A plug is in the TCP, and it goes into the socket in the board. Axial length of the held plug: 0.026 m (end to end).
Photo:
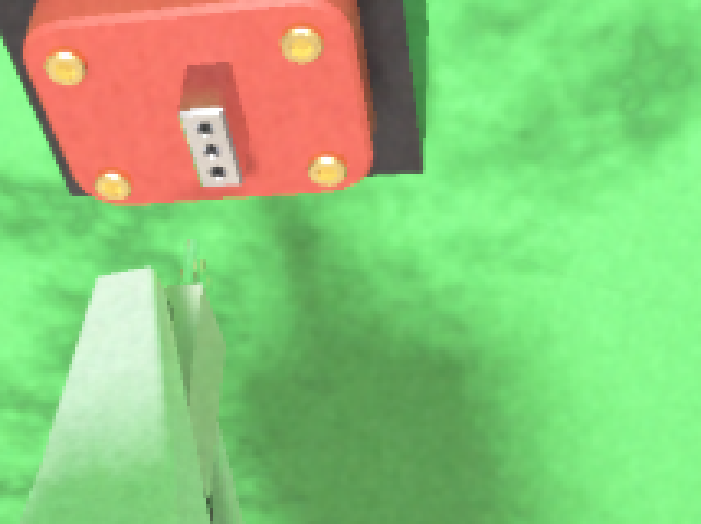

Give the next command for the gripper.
Swing the plug's rear end 3.6° toward the viewer, pivoting on its leading end. Move the plug 1 mm to the left and 1 mm toward the viewer. Then guide it straight in.

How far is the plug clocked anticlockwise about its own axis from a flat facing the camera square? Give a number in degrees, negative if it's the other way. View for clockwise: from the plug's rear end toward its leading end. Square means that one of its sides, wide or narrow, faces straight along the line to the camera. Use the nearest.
17.2
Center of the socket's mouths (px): (211, 151)
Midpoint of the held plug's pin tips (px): (200, 262)
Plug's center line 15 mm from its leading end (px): (185, 382)
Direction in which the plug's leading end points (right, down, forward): [0.11, -0.87, 0.49]
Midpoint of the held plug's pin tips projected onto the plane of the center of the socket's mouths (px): (215, 156)
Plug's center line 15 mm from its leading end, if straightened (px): (182, 376)
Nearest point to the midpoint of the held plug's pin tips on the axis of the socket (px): (195, 256)
